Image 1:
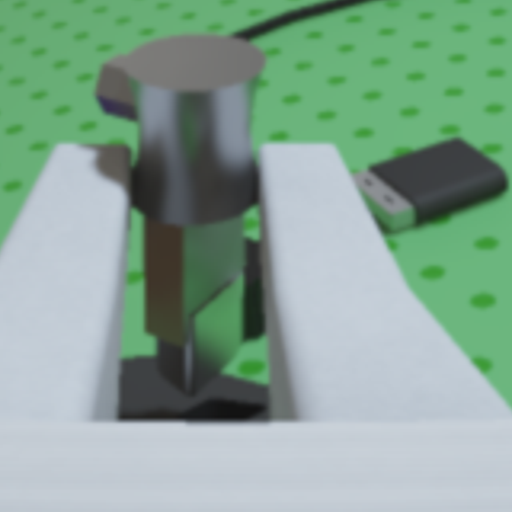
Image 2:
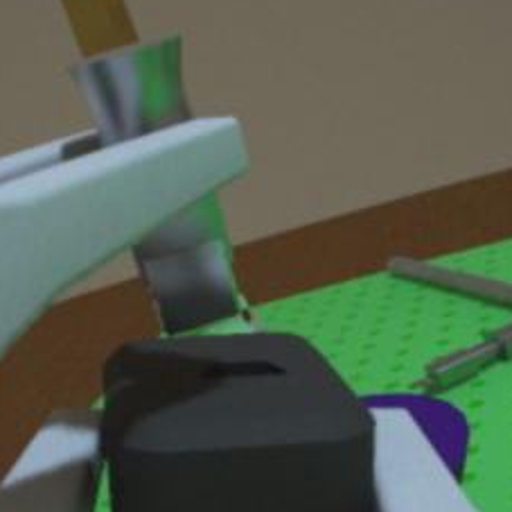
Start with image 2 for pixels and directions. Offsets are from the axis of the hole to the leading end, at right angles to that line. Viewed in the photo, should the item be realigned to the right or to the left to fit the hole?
Right

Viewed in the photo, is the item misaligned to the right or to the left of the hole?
Left

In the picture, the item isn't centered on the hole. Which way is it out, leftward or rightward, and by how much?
Leftward, 4.6 mm

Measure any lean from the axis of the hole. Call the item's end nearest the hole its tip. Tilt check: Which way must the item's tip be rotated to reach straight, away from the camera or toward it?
The tip must be rotated 8.0° toward the camera.

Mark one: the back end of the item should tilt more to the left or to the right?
right
